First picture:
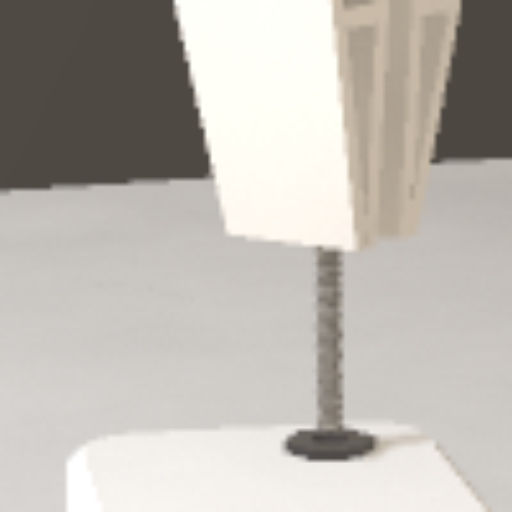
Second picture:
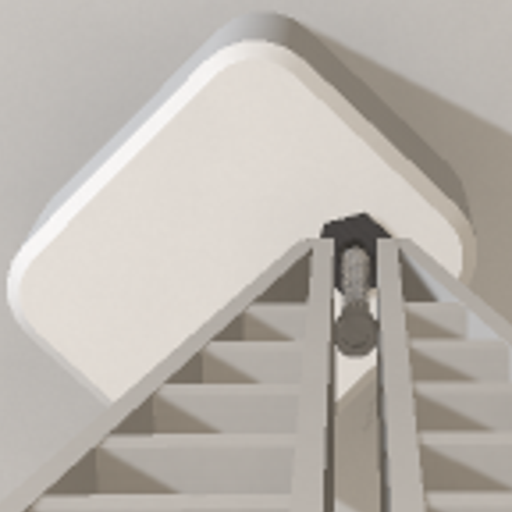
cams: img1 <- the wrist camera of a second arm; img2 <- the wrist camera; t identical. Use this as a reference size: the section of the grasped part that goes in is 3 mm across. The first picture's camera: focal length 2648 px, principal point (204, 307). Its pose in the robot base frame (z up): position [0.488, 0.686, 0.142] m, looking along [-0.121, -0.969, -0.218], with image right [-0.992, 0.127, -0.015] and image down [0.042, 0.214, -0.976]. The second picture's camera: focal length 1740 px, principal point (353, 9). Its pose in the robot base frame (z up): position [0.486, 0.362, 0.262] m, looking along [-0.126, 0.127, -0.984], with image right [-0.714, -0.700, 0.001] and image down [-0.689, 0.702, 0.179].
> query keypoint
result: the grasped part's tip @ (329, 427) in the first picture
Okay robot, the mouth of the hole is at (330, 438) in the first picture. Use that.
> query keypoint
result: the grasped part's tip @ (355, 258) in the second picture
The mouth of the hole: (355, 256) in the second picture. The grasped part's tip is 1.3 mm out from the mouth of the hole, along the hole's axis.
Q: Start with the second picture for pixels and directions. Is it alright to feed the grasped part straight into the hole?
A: Yes. It's lined up and straight, so slide it straight in.
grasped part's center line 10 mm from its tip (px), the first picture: (329, 338)
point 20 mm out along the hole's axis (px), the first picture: (329, 260)
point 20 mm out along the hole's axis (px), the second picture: (355, 315)
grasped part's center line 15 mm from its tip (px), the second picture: (355, 302)
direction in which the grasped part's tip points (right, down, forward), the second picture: [0.00, -0.18, 0.98]
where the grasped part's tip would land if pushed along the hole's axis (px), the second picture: (355, 255)
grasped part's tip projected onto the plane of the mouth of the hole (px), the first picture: (329, 438)
